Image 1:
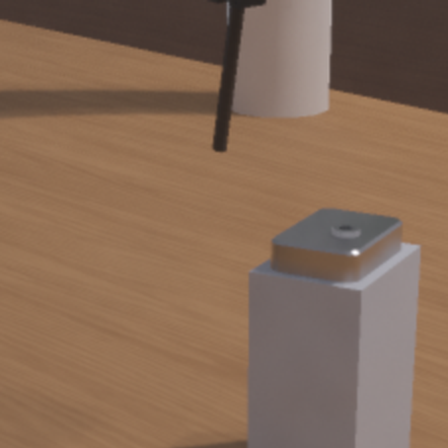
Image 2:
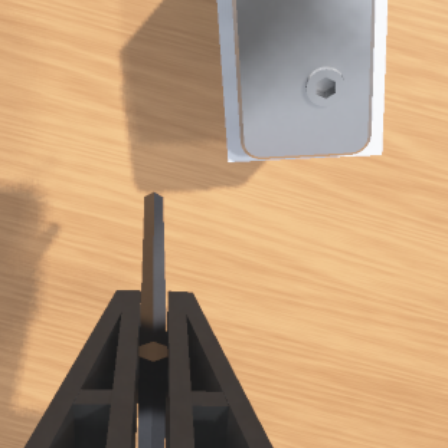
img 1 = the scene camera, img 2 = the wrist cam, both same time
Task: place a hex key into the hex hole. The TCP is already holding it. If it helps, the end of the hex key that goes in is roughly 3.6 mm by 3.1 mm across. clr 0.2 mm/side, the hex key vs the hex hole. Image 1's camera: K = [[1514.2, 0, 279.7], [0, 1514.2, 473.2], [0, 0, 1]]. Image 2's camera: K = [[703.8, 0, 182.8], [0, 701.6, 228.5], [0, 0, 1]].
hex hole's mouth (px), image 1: (346, 228)
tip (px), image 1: (219, 150)
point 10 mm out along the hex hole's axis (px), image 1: (347, 189)
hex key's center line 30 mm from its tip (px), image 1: (234, 28)
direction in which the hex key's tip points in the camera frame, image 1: [-0.14, 0.86, 0.49]
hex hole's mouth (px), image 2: (325, 88)
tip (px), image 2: (153, 201)
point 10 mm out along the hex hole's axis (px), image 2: (330, 105)
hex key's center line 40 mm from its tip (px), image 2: (153, 343)
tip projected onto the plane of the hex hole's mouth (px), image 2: (167, 159)
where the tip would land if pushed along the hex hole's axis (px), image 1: (219, 224)

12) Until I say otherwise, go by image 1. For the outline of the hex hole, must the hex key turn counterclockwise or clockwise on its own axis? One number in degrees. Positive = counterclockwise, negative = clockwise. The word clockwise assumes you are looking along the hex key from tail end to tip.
8

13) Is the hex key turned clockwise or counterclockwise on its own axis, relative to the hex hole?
clockwise

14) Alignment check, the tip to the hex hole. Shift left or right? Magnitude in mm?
right, 32.0 mm

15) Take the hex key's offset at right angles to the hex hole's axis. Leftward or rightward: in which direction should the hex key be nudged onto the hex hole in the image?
Rightward

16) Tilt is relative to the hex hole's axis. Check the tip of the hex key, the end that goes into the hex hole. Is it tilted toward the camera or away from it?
Away from it

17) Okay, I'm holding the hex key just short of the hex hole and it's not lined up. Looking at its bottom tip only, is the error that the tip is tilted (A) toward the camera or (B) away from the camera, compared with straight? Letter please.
B

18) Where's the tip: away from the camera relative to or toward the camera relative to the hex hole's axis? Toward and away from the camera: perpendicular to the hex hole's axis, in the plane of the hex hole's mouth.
away

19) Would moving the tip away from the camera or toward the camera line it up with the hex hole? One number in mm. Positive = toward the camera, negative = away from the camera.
1.5

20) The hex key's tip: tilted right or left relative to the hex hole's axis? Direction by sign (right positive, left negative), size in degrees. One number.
-7

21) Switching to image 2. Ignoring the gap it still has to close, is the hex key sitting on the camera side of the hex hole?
No

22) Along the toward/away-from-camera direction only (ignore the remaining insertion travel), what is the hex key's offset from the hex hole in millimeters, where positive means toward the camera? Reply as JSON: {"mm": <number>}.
{"mm": -16.0}
